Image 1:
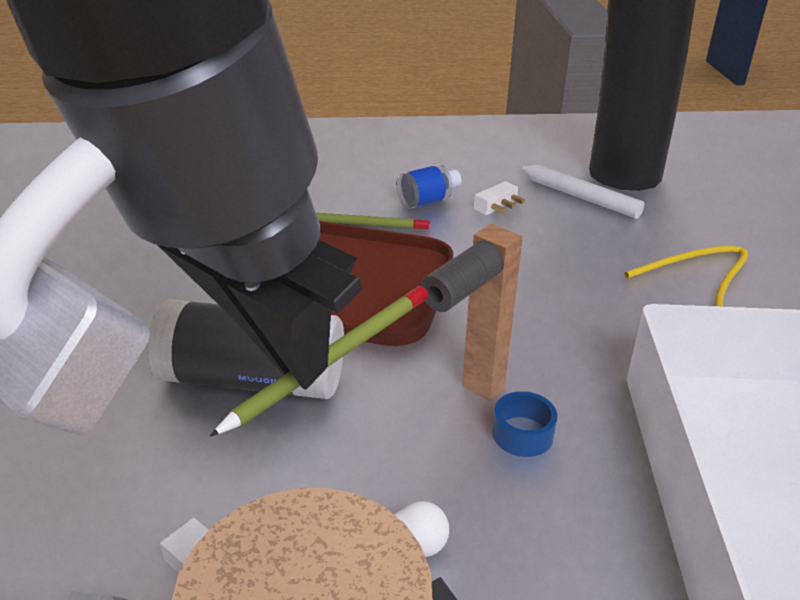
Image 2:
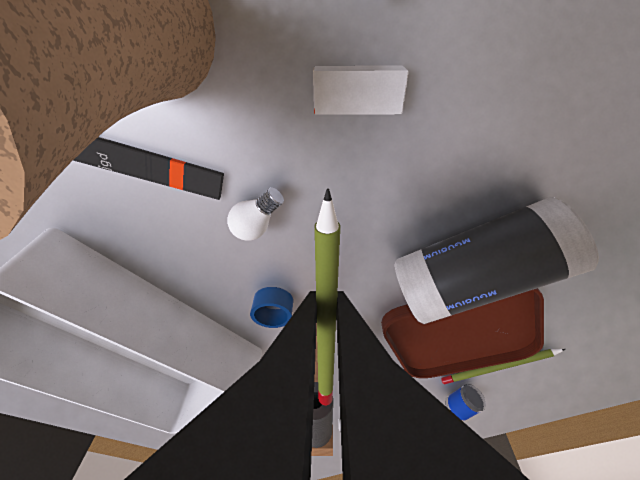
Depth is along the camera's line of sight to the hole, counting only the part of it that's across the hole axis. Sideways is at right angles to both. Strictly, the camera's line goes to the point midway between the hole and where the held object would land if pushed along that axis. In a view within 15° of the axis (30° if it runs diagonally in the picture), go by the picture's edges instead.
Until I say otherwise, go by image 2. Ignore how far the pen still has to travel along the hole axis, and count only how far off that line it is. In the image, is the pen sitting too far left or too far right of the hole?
Right

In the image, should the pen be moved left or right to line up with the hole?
Left

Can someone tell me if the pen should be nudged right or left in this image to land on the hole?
It should be nudged left.
